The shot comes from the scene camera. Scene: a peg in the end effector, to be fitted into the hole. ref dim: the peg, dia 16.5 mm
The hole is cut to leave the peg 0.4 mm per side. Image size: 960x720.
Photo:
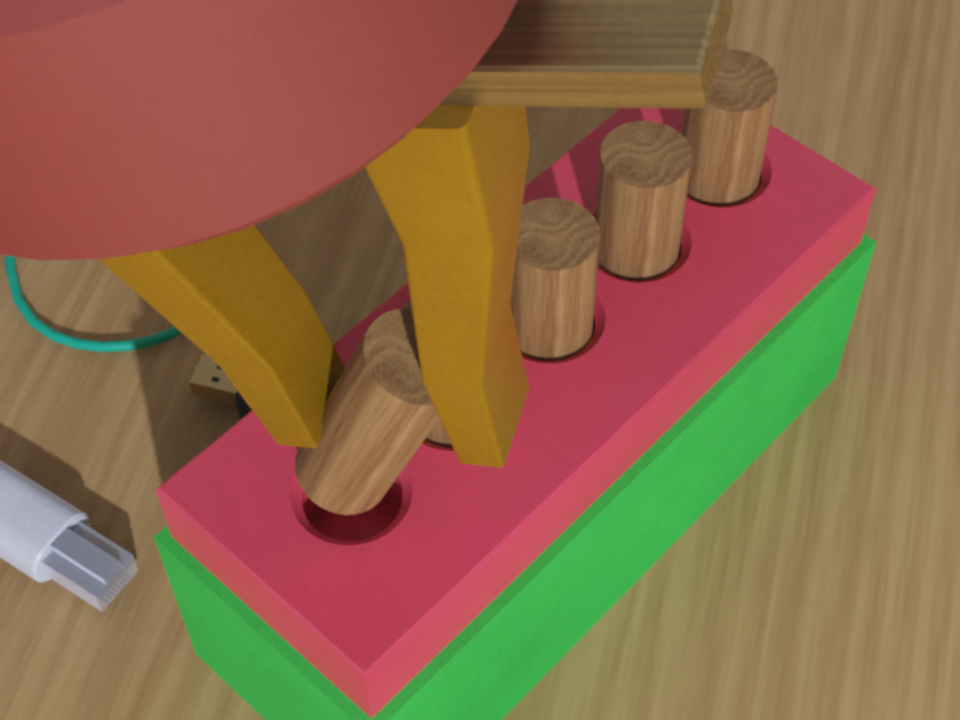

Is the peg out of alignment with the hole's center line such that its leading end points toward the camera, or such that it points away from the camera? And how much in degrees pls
Away, 8°

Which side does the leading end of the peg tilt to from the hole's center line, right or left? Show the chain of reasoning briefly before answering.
Leading end at (342,469)
30 mm back along its center line: (397,385)
If it were straight, that would be at (326,365)
The difference has a component of 67.7 px right
At about 6.57 px/mm, that's 67.7 / 6.57 = 10.3 mm
Its top leans asin(10.3 / 30) = 20° that way, so its leading end points left
So: Left

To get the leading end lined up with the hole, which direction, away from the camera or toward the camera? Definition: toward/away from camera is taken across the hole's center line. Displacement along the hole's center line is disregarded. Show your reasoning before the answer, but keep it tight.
Leading end at (342,469), hole at (351,491)
Gap along the axis ≈ 6.1 mm
Pushed straight in, it lands at (345,488)
Its miss has a component of 3.8 px away from the camera
Scale that way ≈ 5.0 px/mm
Offset = 3.8 / 5.0 = 0.8 mm
So: Toward

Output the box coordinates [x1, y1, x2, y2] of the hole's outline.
[301, 448, 401, 535]

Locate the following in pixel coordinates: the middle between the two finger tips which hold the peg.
(401,415)

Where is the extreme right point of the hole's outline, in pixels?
(401,483)

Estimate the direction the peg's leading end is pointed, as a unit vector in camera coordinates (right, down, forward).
[-0.35, 0.49, 0.80]
